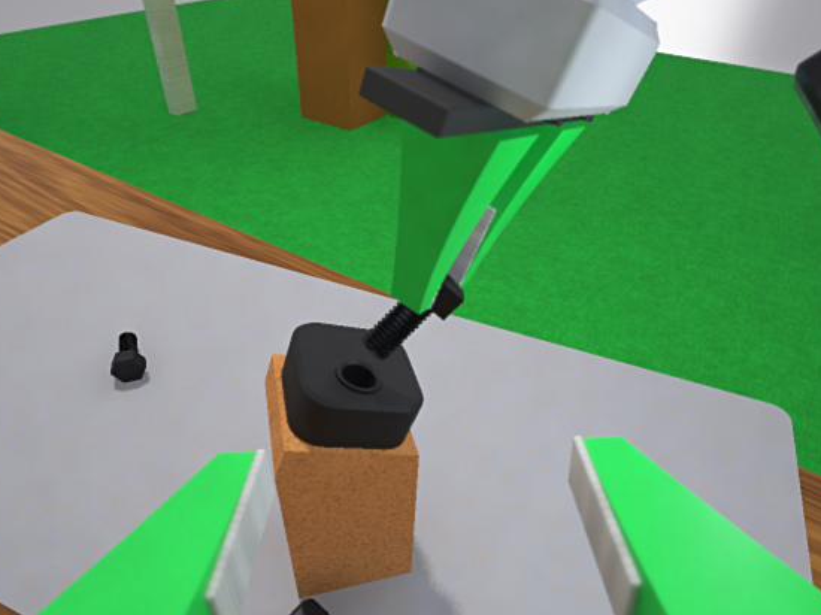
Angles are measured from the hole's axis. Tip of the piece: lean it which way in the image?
Right

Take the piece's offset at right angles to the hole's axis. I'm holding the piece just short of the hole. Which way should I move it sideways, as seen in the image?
Left.

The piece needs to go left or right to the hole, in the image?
Left

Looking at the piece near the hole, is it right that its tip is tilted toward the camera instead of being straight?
Yes

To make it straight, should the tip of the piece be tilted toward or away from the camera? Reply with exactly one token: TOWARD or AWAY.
AWAY
